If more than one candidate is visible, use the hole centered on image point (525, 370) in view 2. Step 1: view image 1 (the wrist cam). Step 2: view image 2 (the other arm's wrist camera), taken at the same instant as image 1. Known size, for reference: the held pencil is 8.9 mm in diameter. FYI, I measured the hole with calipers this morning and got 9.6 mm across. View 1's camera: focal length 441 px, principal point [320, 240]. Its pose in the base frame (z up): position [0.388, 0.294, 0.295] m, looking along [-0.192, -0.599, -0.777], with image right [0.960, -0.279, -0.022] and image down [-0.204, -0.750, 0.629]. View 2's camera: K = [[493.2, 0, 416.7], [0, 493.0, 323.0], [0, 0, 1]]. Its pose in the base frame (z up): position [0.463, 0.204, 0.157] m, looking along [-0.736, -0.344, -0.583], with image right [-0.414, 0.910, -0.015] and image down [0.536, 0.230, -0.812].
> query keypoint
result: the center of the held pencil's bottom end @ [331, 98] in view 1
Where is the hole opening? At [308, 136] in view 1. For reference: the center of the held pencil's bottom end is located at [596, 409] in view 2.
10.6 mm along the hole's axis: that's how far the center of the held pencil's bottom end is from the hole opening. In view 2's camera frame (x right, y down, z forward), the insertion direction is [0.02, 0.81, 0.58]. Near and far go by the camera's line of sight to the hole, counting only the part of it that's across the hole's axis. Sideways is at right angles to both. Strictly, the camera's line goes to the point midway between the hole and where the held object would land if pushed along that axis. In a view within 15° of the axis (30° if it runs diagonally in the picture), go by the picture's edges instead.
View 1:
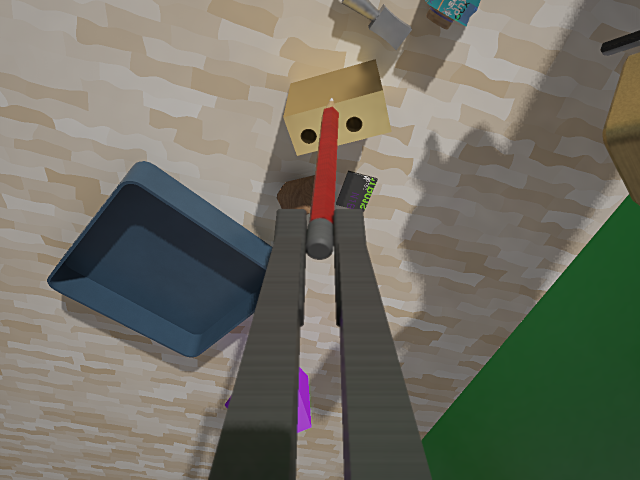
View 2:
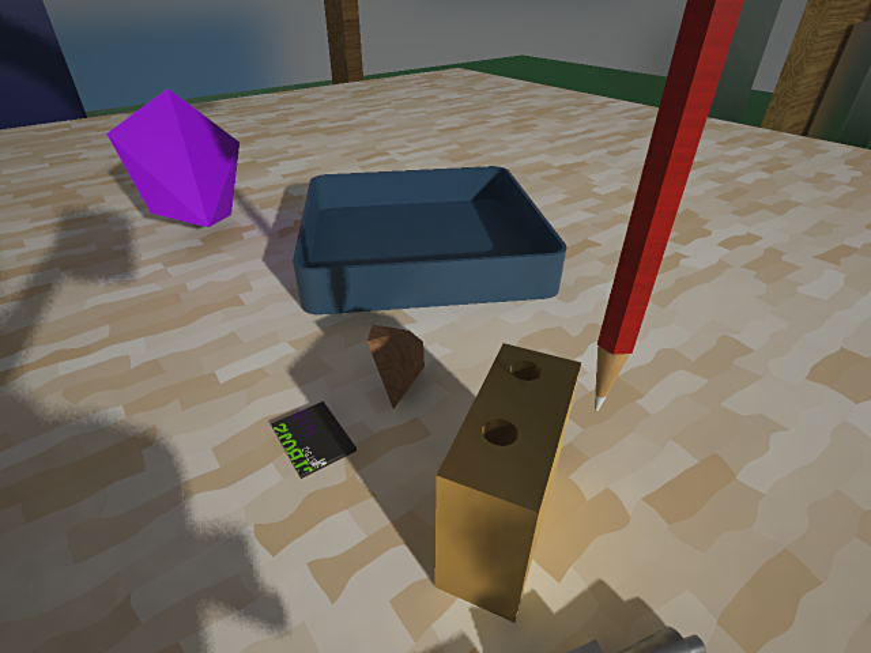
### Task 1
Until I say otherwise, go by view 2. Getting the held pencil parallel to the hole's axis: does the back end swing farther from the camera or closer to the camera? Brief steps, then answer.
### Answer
Leading end at [596, 409]
50 mm back along its center line: [650, 223]
If it were straight, that would be at [647, 226]
The difference has a component of 2.9 px farther from the camera
At about 2.05 px/mm, that's 2.9 / 2.05 = 1.4 mm
Its back end leans asin(1.4 / 50) = 2° that way, so its leading end points closer to the camera
So: Closer

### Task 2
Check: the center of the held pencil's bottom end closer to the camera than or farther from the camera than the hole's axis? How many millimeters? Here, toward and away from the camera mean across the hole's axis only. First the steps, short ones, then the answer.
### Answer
View 2: leading end at [596, 409], hole at [525, 370]
View 1: leading end at [331, 98], hole at [308, 136]
Let g be the gap along the axis, d the offset away from view 2's camera, and s the offset to the right in view 2
s ≈ 20.5 mm
In view 2 it looks -6.9 mm out along the axis: 0.76 g + 0.64 d - 0.06 s = -6.9
In view 1 it looks 10.3 mm across the axis (right is positive): -0.9 d - 0.44 s = 10.3
Solving: g = 10.6 mm, d = -21.5 mm
So: Closer, 21.5 mm
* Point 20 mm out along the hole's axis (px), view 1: [307, 152]
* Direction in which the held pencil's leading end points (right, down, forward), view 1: [0.05, -0.63, 0.78]
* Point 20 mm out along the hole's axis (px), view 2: [533, 317]
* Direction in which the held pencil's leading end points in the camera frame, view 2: [0.00, 0.83, 0.56]
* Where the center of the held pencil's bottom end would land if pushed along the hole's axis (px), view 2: [588, 437]
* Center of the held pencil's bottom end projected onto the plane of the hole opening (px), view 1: [331, 91]

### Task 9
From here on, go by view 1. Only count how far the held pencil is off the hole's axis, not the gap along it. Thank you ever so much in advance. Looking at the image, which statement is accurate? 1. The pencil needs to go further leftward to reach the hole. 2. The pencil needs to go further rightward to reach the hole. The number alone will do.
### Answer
1

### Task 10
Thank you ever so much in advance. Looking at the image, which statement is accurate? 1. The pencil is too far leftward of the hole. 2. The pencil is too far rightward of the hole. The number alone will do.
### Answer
2
